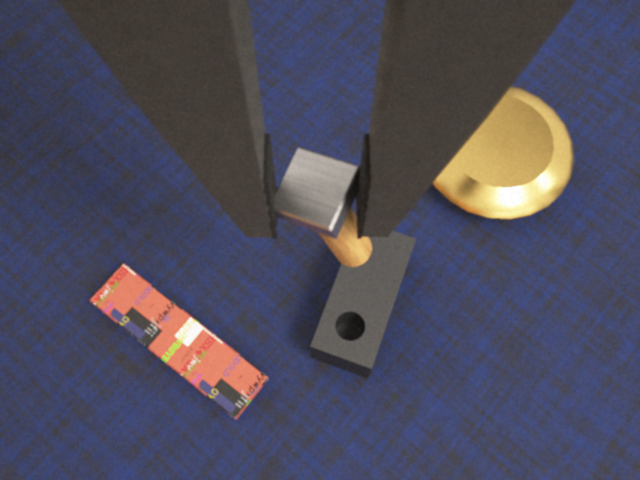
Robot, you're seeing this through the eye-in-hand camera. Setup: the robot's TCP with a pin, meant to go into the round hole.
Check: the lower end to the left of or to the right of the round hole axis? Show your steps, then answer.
Lower end at (353, 249), round hole at (350, 326)
Gap along the axis ≈ 88.9 mm
Pushed straight in, it lands at (342, 324)
Its miss has a component of 7.3 px to the left
Scale that way ≈ 2.4 px/mm
Offset = 7.3 / 2.4 = 3.0 mm
So: Left
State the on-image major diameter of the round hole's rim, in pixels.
30
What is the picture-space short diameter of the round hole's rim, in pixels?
29
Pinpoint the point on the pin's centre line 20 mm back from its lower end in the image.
(338, 225)
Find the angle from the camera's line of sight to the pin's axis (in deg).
22
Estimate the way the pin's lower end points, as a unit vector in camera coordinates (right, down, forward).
[0.25, 0.33, 0.91]
